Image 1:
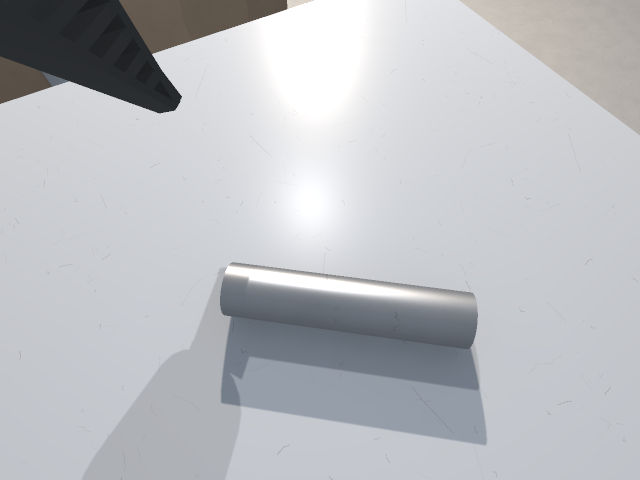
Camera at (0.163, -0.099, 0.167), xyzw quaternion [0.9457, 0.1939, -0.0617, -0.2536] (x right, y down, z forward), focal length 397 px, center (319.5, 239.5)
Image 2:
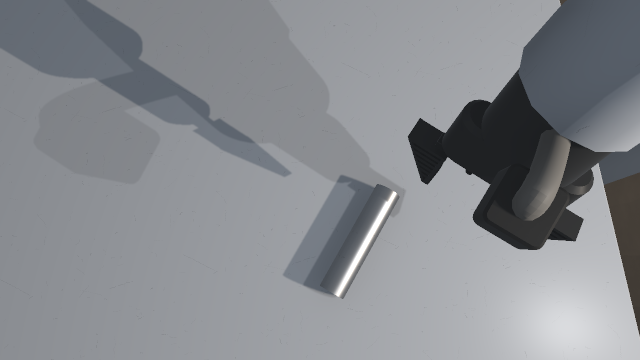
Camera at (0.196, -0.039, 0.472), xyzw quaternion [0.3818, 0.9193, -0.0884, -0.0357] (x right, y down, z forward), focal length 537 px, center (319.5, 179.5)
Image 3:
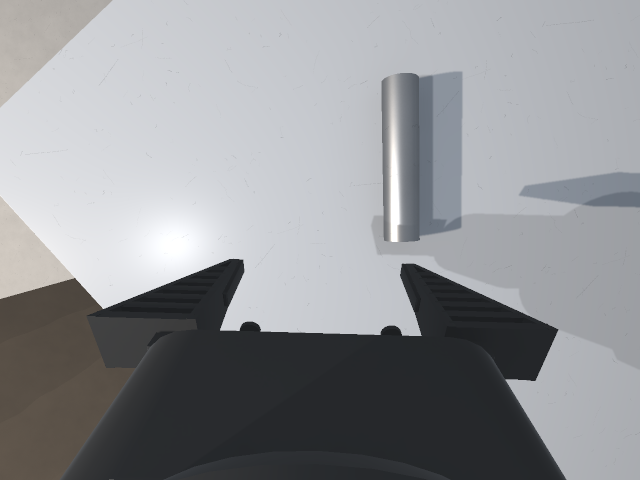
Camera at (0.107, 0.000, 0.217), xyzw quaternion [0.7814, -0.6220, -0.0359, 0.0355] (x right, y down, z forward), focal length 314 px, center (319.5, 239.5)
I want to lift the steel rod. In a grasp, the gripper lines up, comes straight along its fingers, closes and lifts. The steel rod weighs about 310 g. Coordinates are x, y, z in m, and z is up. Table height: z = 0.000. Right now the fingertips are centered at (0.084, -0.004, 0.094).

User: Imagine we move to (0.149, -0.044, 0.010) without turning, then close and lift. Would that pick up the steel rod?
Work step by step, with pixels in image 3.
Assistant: Open fingertips: (357, 158) and (454, 160)
Their height above the table: 0.010 m
Way in: clear.
The fingers overlap it by 0.014 m from their tips.
Width at the pads: 0.022 m
Once gripped, the pads press on it head-on.
Weight: about 310 g
Center of mass: (400, 162)
The pads can hold that.
Answer: Yes.
